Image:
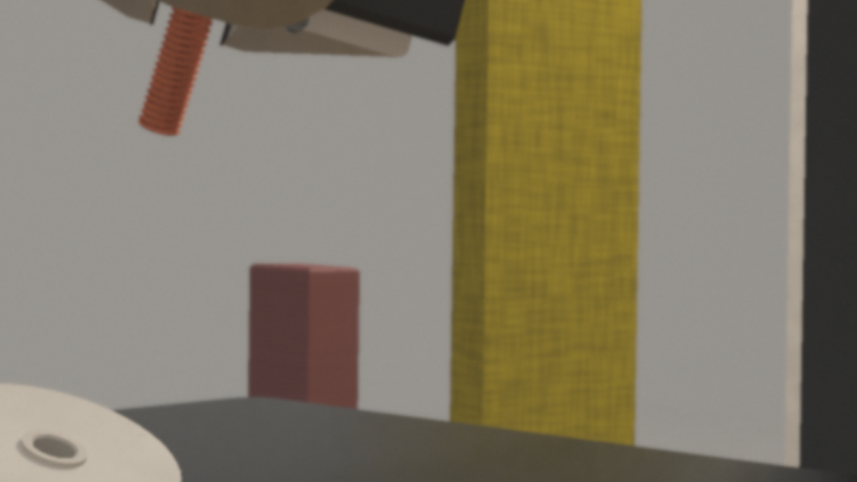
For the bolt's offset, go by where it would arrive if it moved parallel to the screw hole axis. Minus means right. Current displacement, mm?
-1.9 mm

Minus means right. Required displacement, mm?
1.9 mm

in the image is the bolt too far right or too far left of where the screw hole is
too far right
